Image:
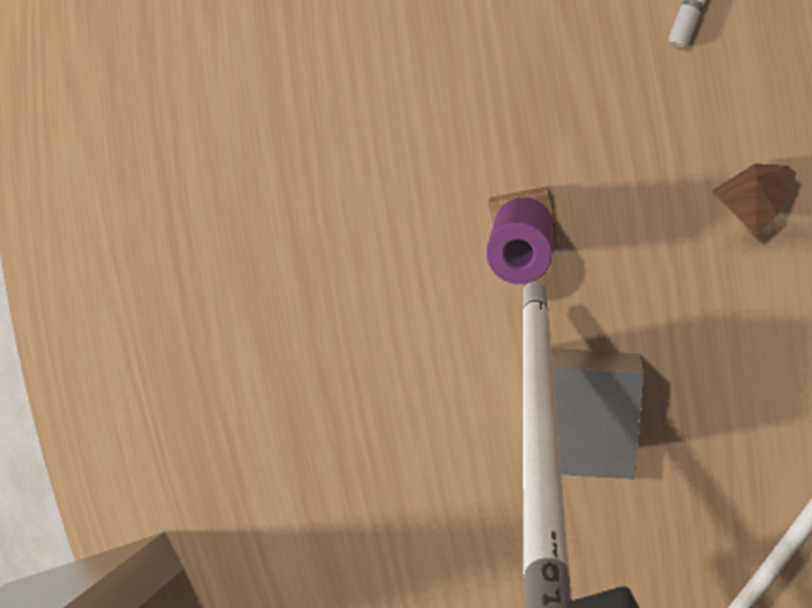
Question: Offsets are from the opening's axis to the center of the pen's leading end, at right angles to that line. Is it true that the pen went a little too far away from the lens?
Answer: Yes
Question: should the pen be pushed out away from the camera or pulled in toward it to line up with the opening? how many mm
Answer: pulled in toward the camera, 8.7 mm
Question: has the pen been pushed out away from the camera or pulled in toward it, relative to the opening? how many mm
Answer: pushed out away from the camera, 8.7 mm
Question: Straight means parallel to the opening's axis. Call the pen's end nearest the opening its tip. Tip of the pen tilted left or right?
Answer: Left
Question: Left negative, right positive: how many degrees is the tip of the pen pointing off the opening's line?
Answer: -3°
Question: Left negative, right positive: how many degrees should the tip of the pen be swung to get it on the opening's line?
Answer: 3°
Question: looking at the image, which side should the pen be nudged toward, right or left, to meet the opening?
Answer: left
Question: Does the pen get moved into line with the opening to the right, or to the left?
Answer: left
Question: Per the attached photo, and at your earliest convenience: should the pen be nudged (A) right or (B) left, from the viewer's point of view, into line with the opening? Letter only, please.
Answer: B
